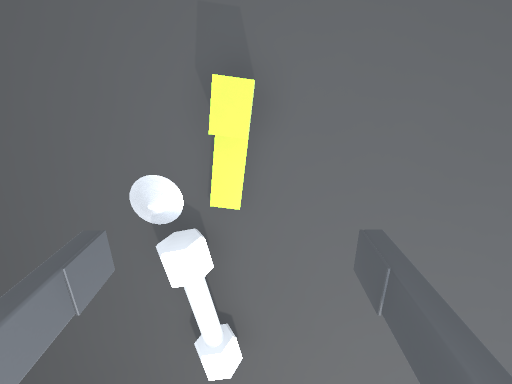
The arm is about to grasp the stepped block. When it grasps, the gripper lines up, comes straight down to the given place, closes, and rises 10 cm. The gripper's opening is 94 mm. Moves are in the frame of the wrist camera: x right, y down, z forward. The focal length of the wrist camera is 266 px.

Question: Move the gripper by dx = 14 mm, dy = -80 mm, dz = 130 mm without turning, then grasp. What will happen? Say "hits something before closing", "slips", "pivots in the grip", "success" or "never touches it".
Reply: success

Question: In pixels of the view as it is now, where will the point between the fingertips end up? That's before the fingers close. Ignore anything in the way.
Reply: (262, 126)
